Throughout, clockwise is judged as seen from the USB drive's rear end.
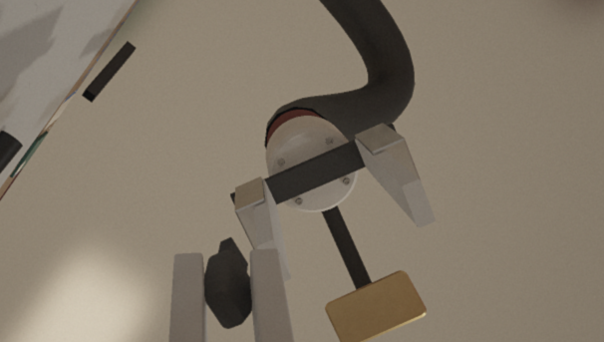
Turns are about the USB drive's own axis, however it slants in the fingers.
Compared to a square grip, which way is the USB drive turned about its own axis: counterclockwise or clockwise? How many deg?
27° counterclockwise
